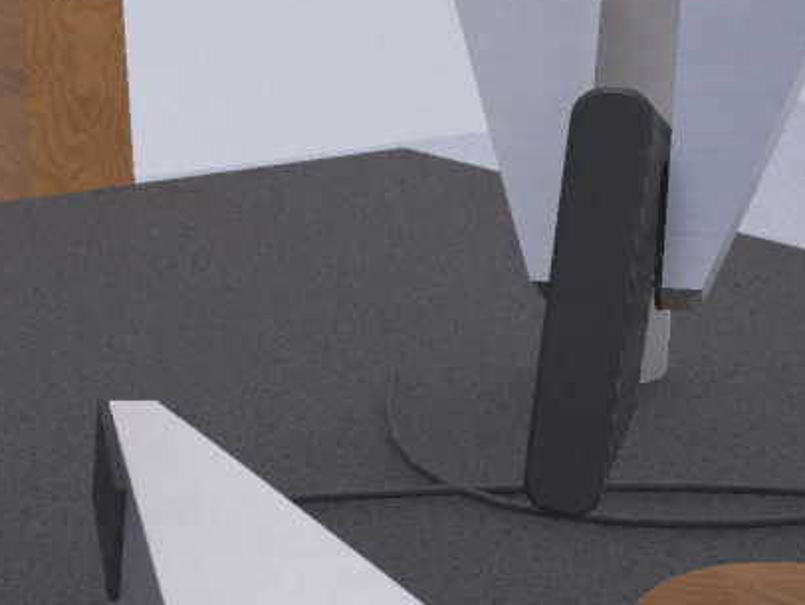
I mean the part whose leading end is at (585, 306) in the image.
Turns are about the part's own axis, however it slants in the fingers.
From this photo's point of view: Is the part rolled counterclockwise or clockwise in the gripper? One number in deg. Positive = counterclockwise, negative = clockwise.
-4
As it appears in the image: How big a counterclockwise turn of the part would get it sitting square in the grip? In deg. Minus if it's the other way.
4
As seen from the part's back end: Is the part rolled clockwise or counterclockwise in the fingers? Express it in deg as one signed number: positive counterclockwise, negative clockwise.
4
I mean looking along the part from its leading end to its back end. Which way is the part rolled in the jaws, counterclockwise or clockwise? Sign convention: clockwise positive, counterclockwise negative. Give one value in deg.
4
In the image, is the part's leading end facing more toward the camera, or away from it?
toward
